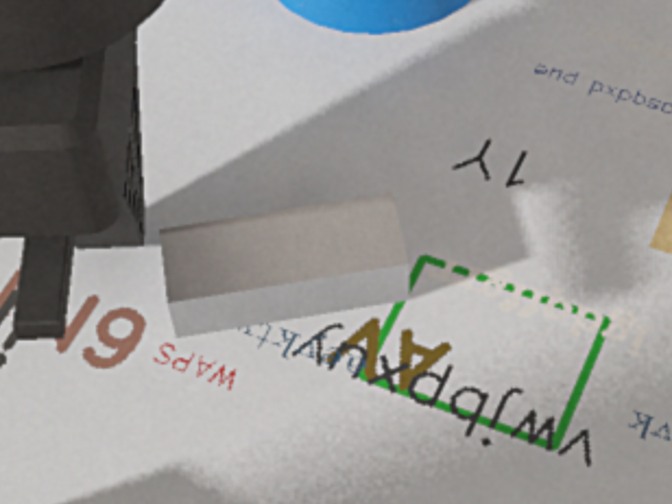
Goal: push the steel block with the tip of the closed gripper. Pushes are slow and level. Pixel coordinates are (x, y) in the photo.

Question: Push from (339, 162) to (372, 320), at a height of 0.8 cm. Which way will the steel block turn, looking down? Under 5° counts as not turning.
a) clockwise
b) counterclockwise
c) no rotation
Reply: a
